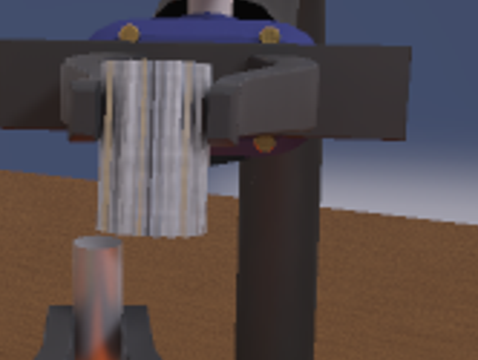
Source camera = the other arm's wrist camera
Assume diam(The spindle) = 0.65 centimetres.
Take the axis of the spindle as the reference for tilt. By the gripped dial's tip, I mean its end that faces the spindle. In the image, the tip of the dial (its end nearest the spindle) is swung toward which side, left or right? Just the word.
left

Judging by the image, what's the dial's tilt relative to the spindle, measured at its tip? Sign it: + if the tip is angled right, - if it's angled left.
-2°

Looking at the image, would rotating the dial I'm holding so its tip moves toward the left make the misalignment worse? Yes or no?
Yes

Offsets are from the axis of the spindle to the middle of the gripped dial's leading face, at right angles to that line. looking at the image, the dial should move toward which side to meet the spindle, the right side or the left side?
the left side

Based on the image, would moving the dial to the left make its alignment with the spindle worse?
No

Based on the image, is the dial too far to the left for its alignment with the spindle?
No

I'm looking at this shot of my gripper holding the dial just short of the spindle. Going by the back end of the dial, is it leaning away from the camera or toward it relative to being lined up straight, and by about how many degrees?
Away from the camera, 11°
